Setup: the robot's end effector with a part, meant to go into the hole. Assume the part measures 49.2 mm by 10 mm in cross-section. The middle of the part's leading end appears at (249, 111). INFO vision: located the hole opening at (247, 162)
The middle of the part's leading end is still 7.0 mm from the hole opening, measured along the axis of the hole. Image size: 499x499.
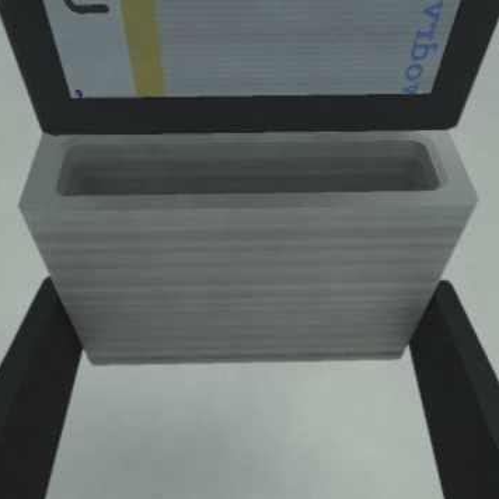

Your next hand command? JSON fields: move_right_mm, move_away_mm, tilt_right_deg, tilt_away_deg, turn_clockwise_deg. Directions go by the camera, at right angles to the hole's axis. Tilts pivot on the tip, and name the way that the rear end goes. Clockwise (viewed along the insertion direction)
{"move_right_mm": -0.1, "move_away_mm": -0.4, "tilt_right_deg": 0, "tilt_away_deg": 1, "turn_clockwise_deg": 0}
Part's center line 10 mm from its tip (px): (250, 24)
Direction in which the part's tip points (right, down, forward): [0.00, 0.56, 0.83]
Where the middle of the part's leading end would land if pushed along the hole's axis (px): (248, 160)
